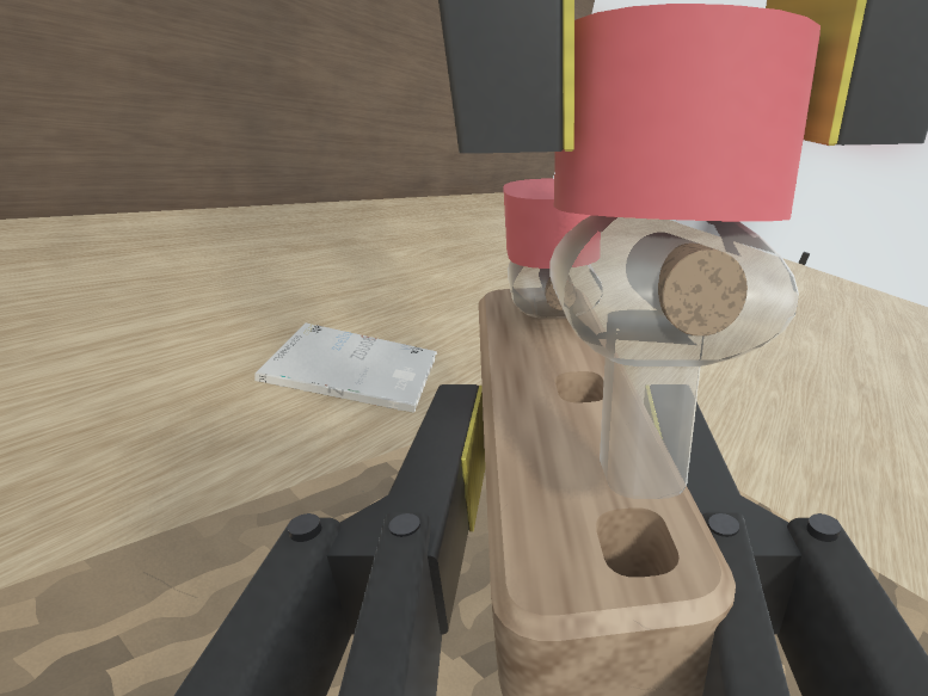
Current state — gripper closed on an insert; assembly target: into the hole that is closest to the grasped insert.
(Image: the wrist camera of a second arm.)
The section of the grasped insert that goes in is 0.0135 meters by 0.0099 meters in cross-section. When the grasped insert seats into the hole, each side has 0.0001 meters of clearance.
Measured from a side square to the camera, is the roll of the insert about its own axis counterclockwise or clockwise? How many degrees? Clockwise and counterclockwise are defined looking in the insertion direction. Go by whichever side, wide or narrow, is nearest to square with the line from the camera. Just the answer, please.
15° counterclockwise

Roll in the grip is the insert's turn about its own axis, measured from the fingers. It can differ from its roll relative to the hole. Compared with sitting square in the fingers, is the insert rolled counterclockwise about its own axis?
No

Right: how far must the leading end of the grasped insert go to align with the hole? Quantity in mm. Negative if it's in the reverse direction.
0

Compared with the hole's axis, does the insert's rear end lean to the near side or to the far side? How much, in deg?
9° to the far side

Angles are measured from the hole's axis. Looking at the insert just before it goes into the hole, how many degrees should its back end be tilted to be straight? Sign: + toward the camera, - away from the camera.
+9°

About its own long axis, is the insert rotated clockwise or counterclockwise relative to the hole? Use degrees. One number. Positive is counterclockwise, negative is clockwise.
-3

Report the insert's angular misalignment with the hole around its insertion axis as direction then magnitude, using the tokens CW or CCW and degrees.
CW 3
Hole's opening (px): (635, 540)
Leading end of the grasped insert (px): (640, 473)
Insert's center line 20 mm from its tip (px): (653, 321)
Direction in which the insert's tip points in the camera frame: [-0.03, 0.93, 0.36]
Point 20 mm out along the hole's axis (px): (645, 415)
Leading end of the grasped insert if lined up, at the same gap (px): (640, 473)
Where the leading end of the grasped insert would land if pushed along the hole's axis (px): (636, 540)
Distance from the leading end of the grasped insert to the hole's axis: 0 mm
